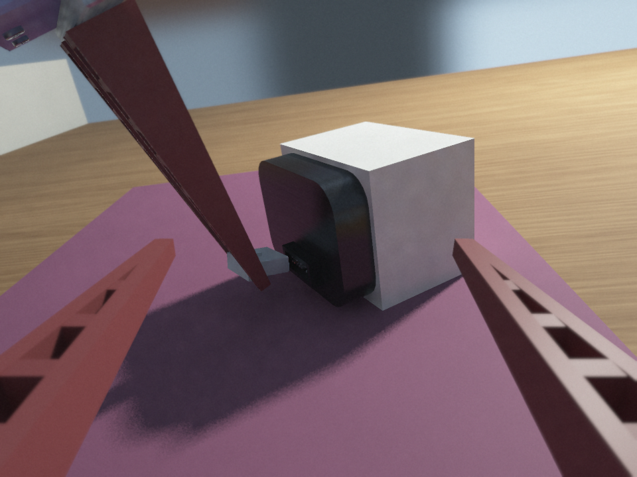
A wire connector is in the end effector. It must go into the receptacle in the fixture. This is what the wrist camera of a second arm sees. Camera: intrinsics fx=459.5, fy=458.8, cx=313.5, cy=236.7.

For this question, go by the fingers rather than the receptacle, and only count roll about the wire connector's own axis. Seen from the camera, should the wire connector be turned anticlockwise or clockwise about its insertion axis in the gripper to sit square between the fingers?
Clockwise
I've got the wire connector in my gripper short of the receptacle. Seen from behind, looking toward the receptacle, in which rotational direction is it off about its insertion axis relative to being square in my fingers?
Counter-clockwise
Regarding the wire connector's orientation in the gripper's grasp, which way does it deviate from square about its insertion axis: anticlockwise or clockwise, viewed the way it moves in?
Anticlockwise
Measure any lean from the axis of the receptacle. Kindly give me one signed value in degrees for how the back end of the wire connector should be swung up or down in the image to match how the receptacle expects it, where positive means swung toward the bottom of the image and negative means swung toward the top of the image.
+8.7°
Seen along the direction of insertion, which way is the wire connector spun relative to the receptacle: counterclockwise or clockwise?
It's spun counterclockwise.
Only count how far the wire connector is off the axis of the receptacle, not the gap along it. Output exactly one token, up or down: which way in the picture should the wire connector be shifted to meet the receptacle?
down
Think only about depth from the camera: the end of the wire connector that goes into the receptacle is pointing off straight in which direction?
Away from the camera
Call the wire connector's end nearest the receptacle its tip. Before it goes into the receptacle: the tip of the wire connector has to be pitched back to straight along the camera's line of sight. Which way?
Toward the lens
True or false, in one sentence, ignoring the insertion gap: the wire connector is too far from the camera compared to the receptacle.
True, it is too far from the camera.
